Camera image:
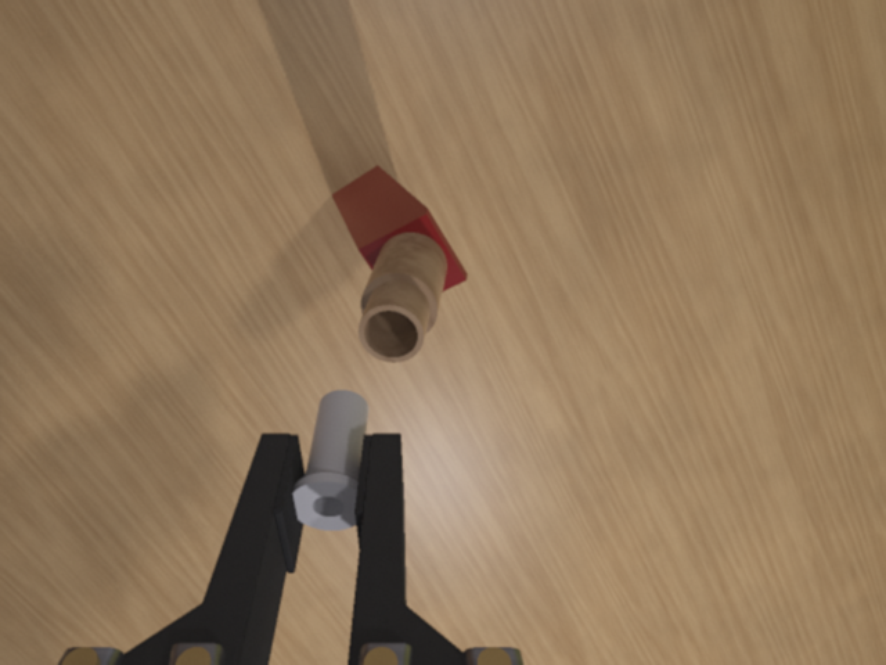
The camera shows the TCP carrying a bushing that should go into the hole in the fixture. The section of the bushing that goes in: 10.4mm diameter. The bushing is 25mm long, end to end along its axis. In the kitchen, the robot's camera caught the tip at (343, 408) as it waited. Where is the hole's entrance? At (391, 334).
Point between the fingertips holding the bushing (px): (335, 465)
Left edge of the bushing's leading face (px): (319, 402)
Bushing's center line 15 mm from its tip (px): (335, 463)
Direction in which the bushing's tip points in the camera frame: [0.00, -0.62, 0.79]
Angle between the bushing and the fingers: 0°
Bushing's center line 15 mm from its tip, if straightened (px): (327, 454)
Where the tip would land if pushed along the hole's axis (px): (370, 334)

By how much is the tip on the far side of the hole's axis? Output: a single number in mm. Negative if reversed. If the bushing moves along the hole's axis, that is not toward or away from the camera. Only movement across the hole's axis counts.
1.8

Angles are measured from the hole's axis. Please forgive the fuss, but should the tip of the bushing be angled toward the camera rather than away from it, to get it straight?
No

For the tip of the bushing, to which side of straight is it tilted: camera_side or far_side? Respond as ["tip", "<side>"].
["tip", "camera_side"]
